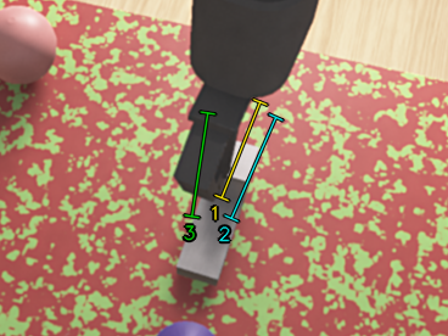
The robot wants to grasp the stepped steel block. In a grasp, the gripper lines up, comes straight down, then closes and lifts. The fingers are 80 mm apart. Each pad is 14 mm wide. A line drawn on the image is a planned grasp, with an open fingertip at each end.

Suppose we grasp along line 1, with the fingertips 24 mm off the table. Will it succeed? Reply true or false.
true
